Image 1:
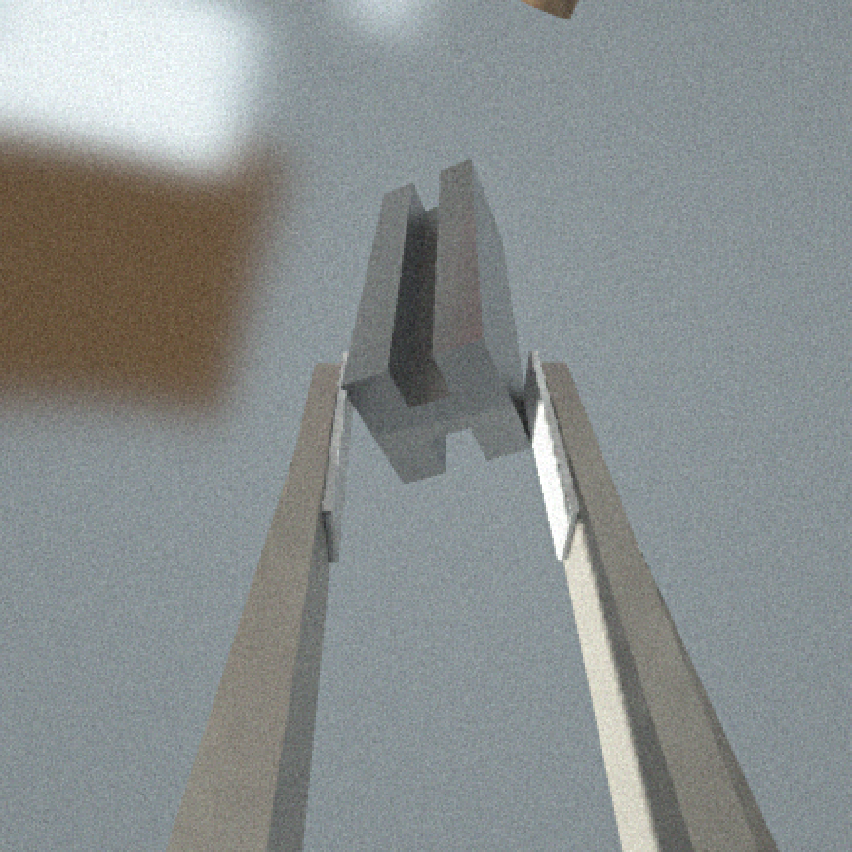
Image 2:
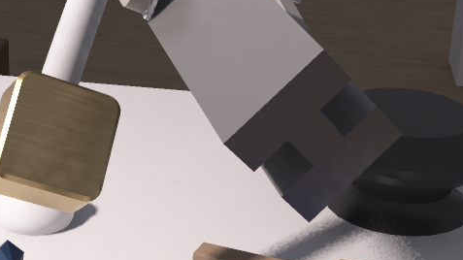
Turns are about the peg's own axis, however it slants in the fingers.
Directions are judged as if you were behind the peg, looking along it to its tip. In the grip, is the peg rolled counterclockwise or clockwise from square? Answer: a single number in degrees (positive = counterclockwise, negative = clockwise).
+24

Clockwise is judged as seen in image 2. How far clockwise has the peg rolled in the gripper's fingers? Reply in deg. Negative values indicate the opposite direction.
+24

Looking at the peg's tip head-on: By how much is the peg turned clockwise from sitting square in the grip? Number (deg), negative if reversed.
+24

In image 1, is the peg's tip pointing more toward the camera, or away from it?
Away

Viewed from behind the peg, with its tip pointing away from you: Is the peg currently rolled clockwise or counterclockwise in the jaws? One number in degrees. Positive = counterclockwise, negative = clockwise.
+24
